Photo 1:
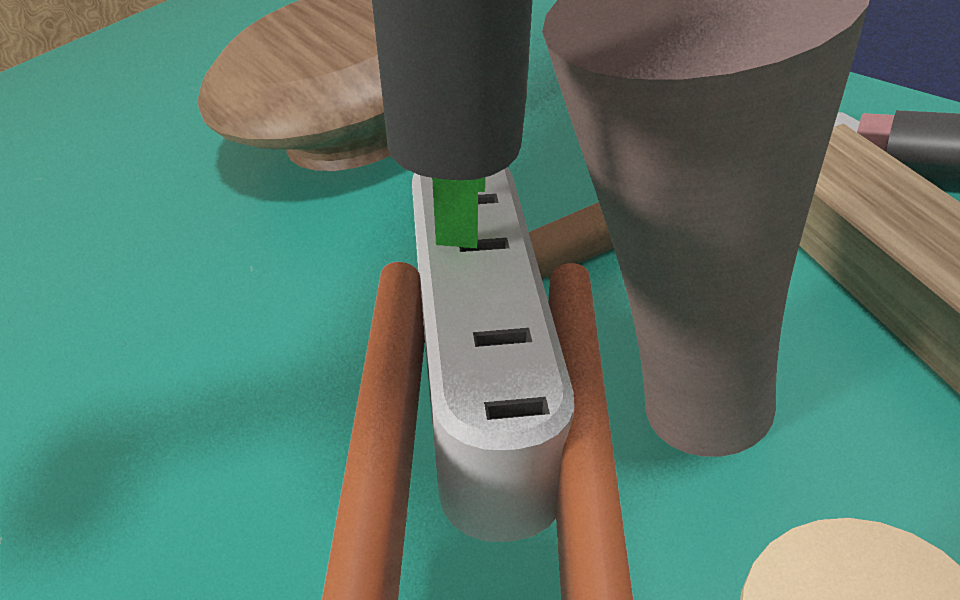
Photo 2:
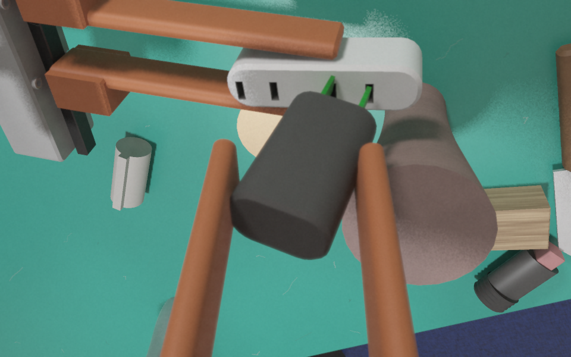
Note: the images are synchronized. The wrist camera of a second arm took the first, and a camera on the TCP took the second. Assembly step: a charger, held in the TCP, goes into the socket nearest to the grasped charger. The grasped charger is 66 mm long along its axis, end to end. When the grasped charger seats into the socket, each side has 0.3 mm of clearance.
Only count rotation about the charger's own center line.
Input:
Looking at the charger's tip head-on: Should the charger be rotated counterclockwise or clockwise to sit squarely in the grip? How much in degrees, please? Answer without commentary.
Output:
Clockwise, 6.2 degrees

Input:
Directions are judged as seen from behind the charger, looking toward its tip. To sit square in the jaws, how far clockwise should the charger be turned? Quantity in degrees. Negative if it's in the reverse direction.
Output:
-6.2
